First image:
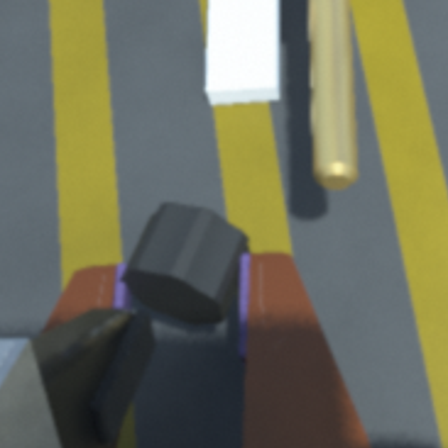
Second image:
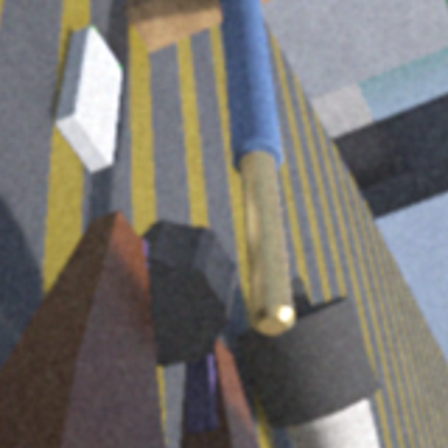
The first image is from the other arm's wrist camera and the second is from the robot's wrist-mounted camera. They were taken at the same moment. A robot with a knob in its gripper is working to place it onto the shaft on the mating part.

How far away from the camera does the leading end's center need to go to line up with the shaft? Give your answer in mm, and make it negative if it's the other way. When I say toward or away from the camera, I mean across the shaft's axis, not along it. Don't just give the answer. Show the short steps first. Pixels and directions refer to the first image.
The first image: leading end at [203, 231], shaft at [336, 182]
The second image: leading end at [178, 271], shaft at [273, 325]
Let g be the gap along the axis, d the offset away from the first image's camera, and s the offset to the right in the first image
s ≈ -23.3 mm
In the first image it looks 8.4 mm out along the axis: 0.83 g + 0.55 d + 0.04 s = 8.4
In the second image it looks -14.5 mm across the axis (right is positive): -0.99 d + 0.17 s = -14.5
Solving: g = 4.2 mm, d = 10.6 mm
So: -10.6

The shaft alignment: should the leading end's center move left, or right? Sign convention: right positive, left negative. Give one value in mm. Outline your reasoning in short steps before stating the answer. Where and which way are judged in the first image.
Leading end at [203, 231], shaft at [336, 182]
Gap along the axis ≈ 4.2 mm
Pushed straight on, it lands at [203, 212]
Its miss has a component of 132.6 px left
Scale that way ≈ 5.69 px/mm
Offset = 132.6 / 5.69 = 23.3 mm
So: +23.3

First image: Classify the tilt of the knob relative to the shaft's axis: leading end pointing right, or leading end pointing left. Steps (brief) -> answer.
Leading end at [203, 231]
10 mm back along its center line: [181, 278]
If it were straight, that would be at [201, 280]
The difference has a component of 20.2 px left
At about 5.89 px/mm, that's 20.2 / 5.89 = 3.4 mm
Its back end leans asin(3.4 / 10) = 20° that way, so its leading end points right
So: right
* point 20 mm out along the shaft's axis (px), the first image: [340, 280]
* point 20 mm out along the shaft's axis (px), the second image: [281, 416]
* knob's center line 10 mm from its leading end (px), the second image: [169, 301]
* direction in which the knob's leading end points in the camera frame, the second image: [0.15, -0.33, 0.93]
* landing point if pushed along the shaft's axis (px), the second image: [178, 252]

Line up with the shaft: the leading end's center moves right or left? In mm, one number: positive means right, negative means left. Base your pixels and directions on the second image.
+15.8

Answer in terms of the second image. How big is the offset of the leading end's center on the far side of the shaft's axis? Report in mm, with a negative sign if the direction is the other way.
-20.2

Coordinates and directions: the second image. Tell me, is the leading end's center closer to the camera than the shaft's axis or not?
yes
